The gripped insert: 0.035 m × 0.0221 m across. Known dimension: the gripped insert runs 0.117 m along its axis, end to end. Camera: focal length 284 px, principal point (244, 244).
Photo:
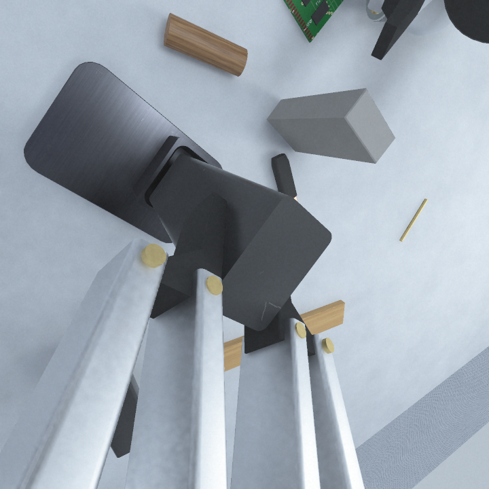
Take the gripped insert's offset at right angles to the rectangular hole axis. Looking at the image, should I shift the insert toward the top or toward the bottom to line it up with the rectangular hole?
Shift it toward the top of the image.
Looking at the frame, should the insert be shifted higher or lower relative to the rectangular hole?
Higher
